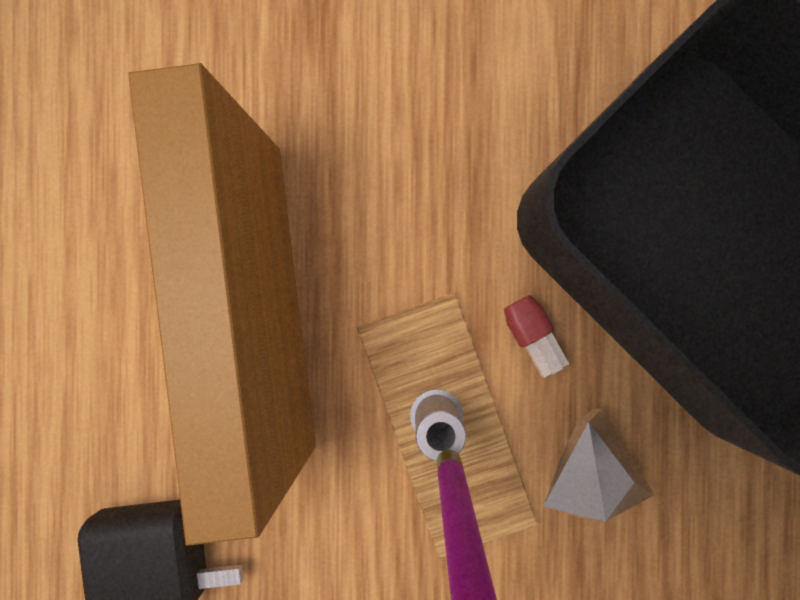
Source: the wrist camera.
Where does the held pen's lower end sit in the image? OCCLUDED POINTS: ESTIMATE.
(448, 461)
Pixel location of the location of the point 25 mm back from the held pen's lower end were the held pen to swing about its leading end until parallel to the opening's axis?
(453, 482)
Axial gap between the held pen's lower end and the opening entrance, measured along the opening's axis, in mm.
Unclear when looking along the axis: probably 0 to 14 mm. A look from the side would settle it.
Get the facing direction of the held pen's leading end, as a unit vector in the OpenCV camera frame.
[0.03, -0.02, 1.00]
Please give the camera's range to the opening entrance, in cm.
22.7 cm
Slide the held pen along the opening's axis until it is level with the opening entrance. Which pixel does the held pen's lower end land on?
(448, 460)
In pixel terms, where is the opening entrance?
(440, 436)
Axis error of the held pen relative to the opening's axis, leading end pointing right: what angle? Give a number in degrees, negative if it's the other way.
0
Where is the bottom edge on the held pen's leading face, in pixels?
(448, 471)
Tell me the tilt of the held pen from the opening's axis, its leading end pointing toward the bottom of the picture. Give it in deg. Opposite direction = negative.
0
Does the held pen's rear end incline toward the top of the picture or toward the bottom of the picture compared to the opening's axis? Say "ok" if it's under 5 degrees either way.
ok
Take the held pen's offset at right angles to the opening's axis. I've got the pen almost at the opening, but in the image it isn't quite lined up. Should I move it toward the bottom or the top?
top
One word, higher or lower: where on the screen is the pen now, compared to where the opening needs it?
lower
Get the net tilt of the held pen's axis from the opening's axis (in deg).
1
